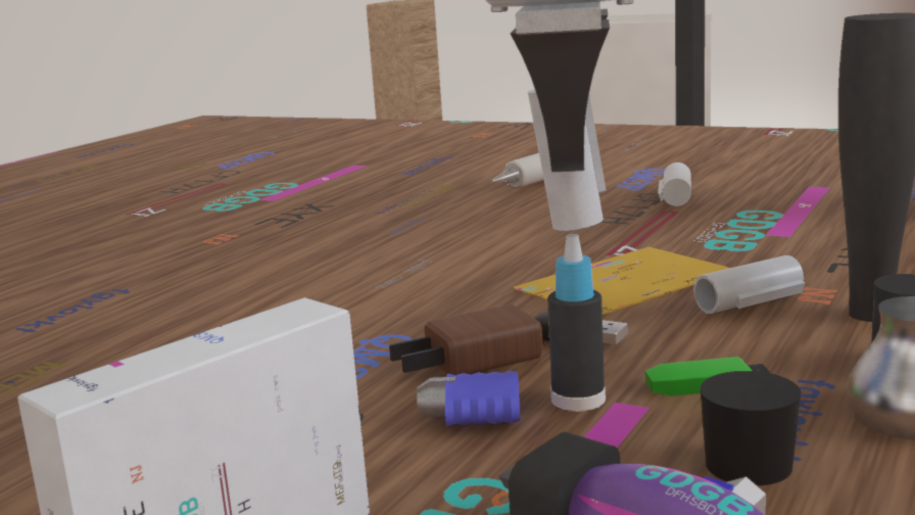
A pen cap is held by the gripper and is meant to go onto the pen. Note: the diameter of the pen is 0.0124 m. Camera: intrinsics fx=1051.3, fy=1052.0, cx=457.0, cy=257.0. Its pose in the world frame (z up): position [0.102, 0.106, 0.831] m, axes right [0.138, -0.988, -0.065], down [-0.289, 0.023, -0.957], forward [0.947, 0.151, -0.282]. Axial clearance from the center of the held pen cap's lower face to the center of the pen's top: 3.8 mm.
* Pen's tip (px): [572, 235]
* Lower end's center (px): [578, 224]
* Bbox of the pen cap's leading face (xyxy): [553, 217, 603, 231]
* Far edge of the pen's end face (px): [572, 233]
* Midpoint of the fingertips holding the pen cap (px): [569, 163]
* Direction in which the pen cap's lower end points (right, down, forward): [0.20, 0.95, 0.23]
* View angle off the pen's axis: 74°
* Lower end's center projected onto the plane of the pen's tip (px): [578, 235]
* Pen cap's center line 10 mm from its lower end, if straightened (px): [577, 193]
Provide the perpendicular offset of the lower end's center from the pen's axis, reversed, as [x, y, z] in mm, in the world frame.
[0.6, 1.9, 0.0]
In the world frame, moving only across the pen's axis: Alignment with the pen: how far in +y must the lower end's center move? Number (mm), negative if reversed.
1.9
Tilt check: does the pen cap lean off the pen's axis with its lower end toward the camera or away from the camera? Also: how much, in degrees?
2° toward
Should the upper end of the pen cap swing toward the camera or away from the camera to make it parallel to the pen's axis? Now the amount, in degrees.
2° toward
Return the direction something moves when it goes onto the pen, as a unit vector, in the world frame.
[0.00, 0.00, -1.00]
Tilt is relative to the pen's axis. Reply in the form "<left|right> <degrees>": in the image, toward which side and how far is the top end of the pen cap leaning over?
left 8
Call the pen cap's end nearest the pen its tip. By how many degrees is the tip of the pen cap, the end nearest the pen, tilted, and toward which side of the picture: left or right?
8° to the right
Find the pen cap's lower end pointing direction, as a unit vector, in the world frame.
[-0.03, -0.14, -0.99]
